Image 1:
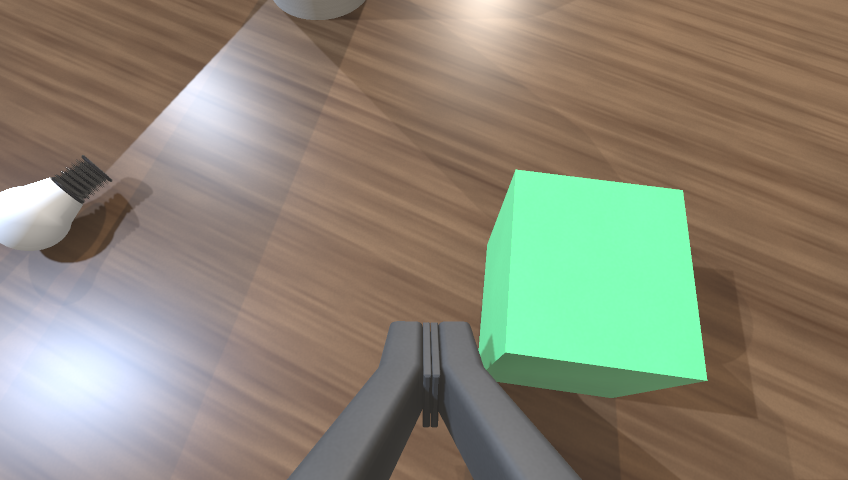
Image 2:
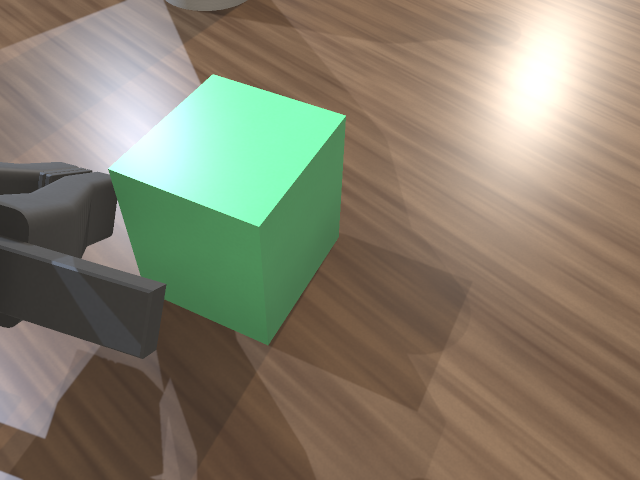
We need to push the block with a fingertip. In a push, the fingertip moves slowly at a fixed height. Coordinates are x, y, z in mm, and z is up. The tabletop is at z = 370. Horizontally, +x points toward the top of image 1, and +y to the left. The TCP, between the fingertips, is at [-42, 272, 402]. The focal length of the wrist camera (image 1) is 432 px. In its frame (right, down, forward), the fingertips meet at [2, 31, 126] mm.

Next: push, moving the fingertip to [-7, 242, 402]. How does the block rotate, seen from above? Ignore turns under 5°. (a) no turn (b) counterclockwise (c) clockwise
c
